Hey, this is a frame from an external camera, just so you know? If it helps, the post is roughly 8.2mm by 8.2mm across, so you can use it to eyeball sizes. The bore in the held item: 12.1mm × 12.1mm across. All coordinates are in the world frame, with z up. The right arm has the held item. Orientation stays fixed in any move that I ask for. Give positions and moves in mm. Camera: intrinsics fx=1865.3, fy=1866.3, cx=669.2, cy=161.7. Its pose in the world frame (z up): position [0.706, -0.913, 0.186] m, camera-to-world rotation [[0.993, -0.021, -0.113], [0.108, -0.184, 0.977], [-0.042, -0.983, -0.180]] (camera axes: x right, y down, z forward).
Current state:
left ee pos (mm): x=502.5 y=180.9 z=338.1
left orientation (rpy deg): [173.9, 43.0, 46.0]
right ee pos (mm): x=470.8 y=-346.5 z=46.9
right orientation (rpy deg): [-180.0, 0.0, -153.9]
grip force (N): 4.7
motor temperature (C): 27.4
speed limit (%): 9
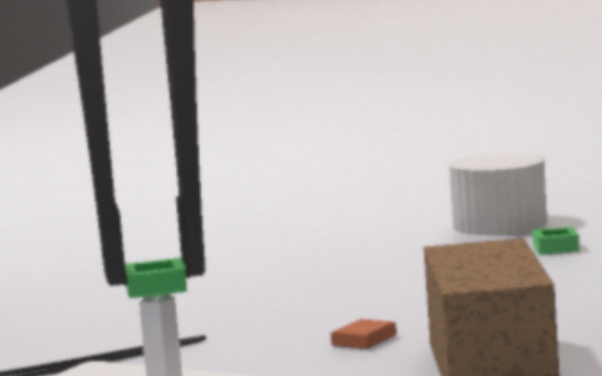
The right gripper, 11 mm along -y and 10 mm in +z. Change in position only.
x=0.0 y=-11.0 z=10.0
